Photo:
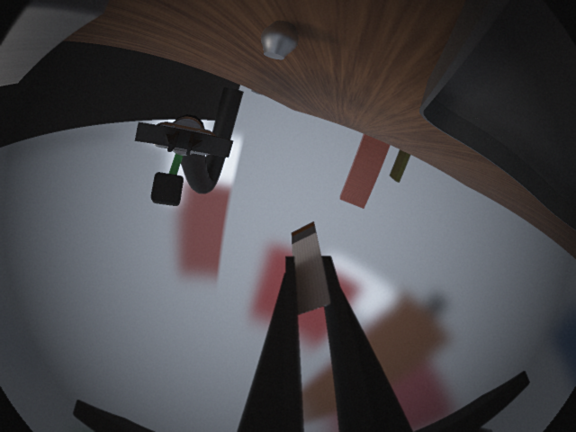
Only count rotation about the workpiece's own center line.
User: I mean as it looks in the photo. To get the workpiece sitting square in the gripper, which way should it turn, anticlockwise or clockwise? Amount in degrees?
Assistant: 32° clockwise
